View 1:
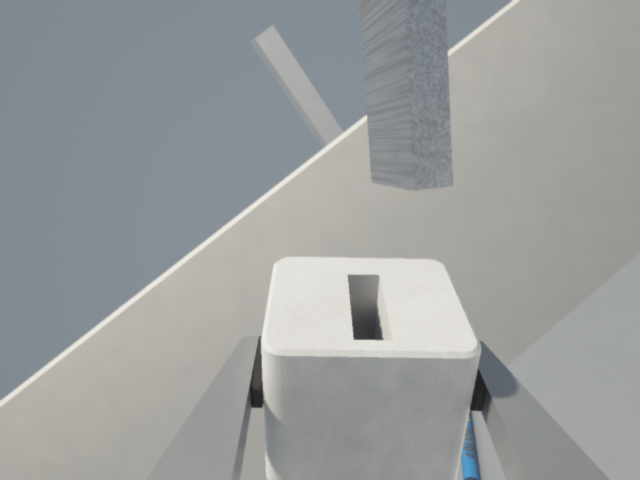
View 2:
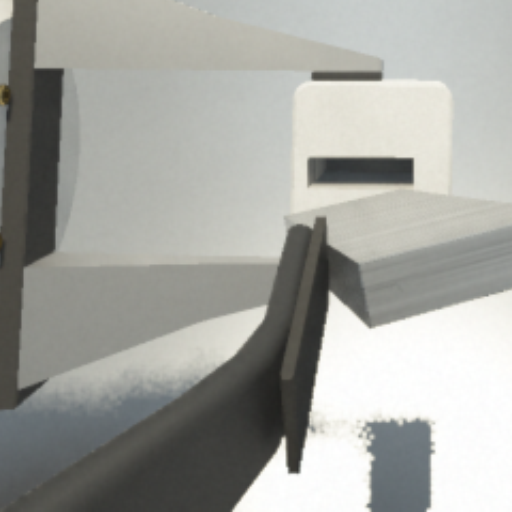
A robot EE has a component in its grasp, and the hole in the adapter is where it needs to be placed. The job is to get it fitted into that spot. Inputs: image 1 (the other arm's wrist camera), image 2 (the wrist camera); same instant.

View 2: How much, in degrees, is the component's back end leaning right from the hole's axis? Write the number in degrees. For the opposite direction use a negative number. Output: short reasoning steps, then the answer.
Tip at [346, 219]
50 mm back along its center line: [405, 241]
If it were straight, that would be at [310, 282]
The difference has a component of 92.8 px right
At about 7.02 px/mm, that's 92.8 / 7.02 = 13.2 mm
Its back end leans asin(13.2 / 50) = 15° that way, so its tip points left
Answer: 15
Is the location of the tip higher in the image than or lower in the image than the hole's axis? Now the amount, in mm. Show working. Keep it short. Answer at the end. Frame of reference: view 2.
Tip at [346, 219], hole at [360, 173]
Gap along the axis ≈ 26.9 mm
Pushed straight in, it lands at [358, 198]
Its miss has a component of 25.3 px toward the bottom of the picture
Scale that way ≈ 4.35 px/mm
Offset = 25.3 / 4.35 = 5.8 mm
Answer: lower, 5.8 mm
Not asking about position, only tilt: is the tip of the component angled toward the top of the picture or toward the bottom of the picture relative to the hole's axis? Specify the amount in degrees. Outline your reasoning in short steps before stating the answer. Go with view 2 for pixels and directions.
Tip at [346, 219]
50 mm back along its center line: [405, 241]
If it were straight, that would be at [310, 282]
The difference has a component of 37.3 px toward the top of the picture
At about 7.17 px/mm, that's 37.3 / 7.17 = 5.2 mm
Its back end leans asin(5.2 / 50) = 6° that way, so its tip points toward the bottom of the picture
Answer: down, 6°
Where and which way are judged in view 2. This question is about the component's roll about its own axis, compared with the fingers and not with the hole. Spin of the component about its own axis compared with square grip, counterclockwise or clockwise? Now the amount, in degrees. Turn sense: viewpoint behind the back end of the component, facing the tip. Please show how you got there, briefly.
Across its tip, its midline runs from [343, 202] to [349, 236]
Square in the fingers, that would run from [347, 201] to [346, 237]
So it's rolled about 12° counterclockwise
Answer: counterclockwise, 12°
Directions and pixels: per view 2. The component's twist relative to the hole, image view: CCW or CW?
CCW
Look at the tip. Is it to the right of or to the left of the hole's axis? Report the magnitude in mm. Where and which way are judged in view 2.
left, 0.5 mm
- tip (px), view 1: [407, 184]
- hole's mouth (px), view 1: [367, 304]
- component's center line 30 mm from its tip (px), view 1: [398, 15]
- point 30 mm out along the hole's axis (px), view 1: [377, 167]
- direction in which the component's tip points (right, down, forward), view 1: [0.09, 0.98, 0.19]
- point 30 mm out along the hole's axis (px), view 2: [347, 192]
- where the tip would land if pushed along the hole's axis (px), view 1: [395, 305]
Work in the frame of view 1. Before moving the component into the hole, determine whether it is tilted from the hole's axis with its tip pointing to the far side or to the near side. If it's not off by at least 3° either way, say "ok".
near side
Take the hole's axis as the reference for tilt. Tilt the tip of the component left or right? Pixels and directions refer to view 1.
Left
